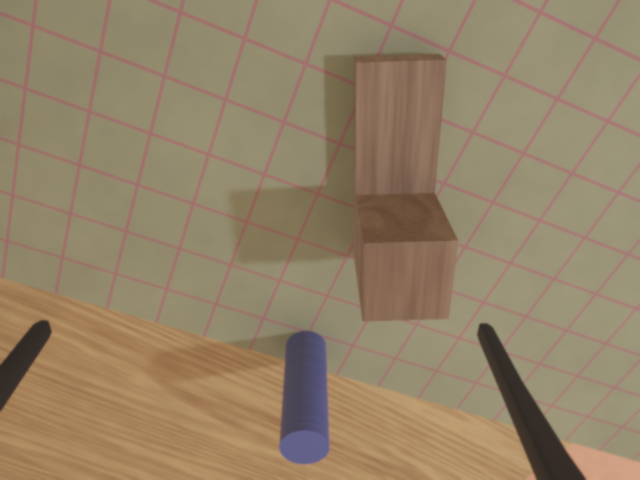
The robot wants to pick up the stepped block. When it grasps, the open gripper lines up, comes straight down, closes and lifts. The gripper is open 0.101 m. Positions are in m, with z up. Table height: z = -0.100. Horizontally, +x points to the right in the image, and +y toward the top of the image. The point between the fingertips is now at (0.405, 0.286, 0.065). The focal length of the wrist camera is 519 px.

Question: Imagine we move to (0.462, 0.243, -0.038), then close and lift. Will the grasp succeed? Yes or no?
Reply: Yes

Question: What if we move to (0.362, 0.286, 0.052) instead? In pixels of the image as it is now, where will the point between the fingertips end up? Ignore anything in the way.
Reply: (106, 296)

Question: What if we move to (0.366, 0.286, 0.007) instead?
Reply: (163, 216)

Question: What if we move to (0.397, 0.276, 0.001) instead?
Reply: (259, 232)

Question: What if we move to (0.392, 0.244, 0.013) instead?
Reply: (247, 325)
